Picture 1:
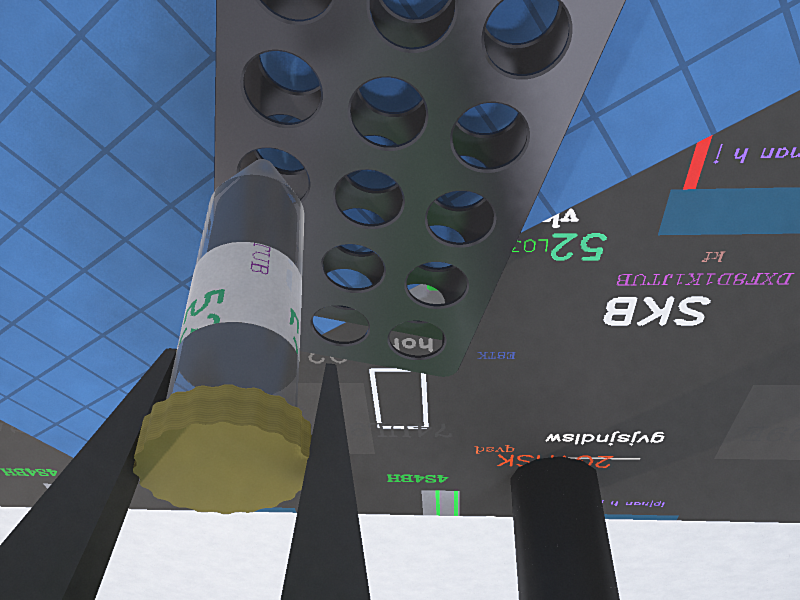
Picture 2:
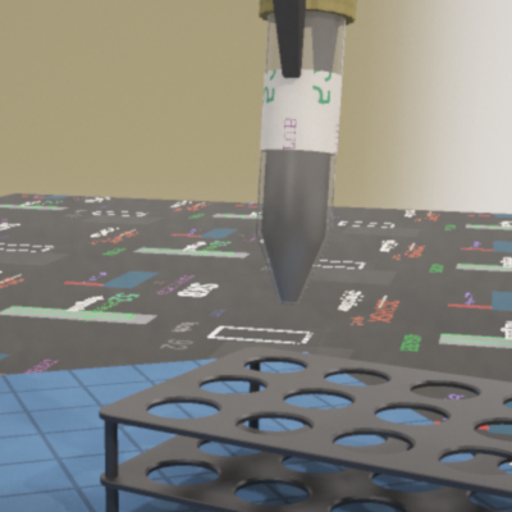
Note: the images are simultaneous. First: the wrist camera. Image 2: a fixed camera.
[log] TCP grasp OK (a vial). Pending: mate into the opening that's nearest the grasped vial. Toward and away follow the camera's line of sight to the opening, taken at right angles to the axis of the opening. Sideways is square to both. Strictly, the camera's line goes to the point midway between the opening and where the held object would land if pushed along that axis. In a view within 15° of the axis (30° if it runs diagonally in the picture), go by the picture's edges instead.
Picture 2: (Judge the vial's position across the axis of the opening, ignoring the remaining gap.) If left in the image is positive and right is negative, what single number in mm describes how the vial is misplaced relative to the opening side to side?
-4 mm
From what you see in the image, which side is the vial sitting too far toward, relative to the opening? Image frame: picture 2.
The right
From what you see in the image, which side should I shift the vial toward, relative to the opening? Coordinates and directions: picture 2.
The left
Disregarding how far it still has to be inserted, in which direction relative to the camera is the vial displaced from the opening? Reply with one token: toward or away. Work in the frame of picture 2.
away
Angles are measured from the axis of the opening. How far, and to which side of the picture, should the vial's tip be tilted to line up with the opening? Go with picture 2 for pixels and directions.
2.0° to the right
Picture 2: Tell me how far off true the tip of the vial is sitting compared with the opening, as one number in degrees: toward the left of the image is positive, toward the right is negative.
2.0°
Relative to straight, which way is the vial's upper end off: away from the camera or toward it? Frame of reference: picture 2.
Its upper end is off away from the camera.
